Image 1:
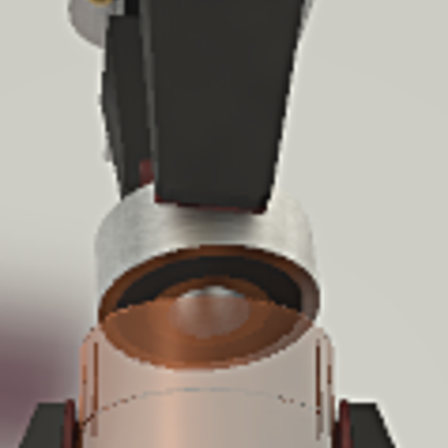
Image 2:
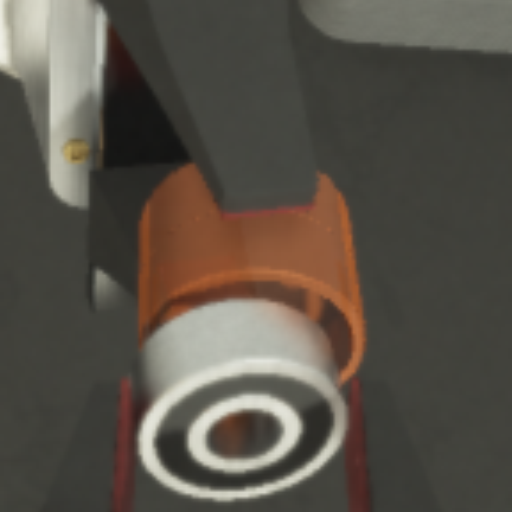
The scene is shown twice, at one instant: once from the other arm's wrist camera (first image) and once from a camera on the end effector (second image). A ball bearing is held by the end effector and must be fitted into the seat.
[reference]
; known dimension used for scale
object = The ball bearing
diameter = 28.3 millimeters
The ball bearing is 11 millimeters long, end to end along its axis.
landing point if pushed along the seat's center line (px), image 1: (209, 343)

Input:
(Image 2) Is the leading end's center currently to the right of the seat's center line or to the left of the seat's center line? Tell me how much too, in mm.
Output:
left, 3 mm

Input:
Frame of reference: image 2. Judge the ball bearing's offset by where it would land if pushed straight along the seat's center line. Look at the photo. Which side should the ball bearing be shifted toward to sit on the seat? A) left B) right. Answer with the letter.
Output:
B
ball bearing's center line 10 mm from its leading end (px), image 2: (243, 430)
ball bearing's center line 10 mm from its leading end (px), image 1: (203, 248)

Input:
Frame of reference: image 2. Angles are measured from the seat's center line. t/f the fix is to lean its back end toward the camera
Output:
false
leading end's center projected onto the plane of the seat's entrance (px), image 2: (230, 352)
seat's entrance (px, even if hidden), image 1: (207, 353)
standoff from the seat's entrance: 4 mm
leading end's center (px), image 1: (209, 313)
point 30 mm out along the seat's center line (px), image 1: (207, 154)
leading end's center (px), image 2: (232, 375)

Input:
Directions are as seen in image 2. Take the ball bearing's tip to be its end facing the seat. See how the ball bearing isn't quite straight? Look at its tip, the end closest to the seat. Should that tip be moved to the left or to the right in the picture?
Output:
Right

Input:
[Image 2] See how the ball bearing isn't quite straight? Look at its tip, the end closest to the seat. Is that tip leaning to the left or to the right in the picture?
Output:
Left

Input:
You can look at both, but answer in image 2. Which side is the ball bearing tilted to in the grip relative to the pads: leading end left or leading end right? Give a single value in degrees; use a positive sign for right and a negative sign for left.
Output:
-8.7
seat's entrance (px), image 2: (252, 351)
